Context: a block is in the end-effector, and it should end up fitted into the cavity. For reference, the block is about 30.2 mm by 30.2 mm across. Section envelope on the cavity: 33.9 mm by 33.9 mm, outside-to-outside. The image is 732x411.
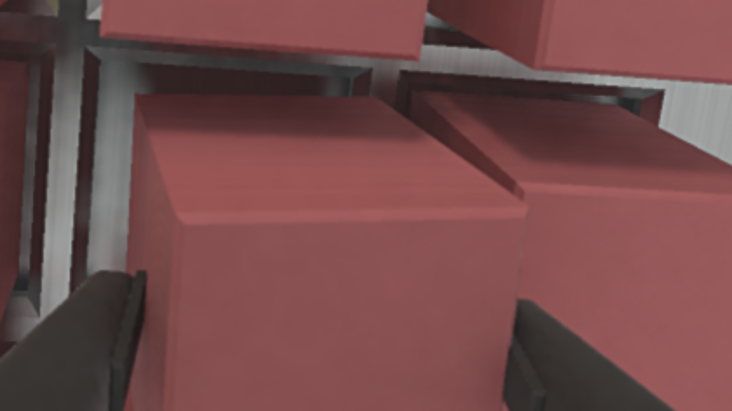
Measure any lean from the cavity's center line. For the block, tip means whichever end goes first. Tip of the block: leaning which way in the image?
Left
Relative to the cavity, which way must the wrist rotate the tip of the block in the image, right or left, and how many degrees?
Right, 7 degrees
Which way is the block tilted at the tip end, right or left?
Left
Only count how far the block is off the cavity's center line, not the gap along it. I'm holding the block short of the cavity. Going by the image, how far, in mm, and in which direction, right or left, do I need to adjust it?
4 mm, left
